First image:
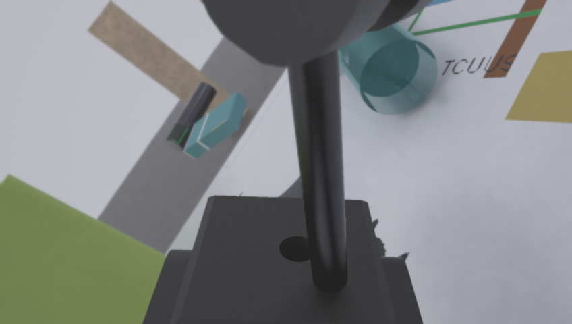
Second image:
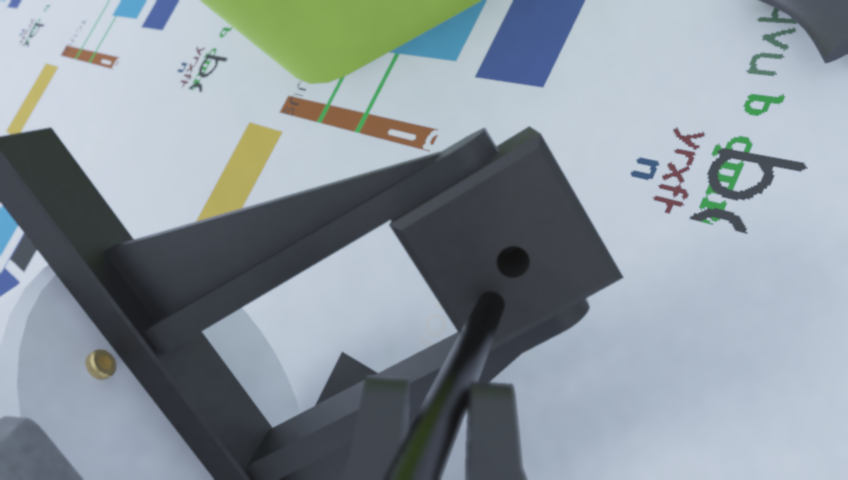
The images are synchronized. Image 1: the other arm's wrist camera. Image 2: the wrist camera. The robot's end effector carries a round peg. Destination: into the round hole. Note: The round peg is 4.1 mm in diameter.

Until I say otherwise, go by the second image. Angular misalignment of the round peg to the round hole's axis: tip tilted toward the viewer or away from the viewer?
away
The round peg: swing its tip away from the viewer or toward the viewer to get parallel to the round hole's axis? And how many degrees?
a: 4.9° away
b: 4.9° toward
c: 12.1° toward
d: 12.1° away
b
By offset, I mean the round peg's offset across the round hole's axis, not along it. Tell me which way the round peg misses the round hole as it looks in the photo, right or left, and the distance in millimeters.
Left, 4 millimeters
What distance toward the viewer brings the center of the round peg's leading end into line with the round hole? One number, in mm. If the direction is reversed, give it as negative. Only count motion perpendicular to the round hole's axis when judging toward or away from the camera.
5
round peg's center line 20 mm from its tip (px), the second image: [469, 352]
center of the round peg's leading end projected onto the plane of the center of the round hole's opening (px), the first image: [330, 283]
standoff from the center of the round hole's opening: 0 mm
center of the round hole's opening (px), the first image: [297, 248]
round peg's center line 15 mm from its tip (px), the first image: [322, 184]
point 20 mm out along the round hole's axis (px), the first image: [305, 104]
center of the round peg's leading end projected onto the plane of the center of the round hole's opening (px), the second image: [491, 302]
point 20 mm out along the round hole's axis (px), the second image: [528, 309]
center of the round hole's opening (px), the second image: [513, 262]
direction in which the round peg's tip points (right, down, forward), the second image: [0.23, -0.20, 0.95]
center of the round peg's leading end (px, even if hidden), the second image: [491, 303]
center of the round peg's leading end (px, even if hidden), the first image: [330, 280]
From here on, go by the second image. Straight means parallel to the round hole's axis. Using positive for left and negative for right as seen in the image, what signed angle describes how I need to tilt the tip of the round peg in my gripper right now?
9.8°
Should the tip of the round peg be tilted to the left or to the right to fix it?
The tip should be tilted to the left.
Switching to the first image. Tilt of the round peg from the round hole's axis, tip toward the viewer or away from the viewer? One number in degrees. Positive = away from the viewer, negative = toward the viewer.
8.5
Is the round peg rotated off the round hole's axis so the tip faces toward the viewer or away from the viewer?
away
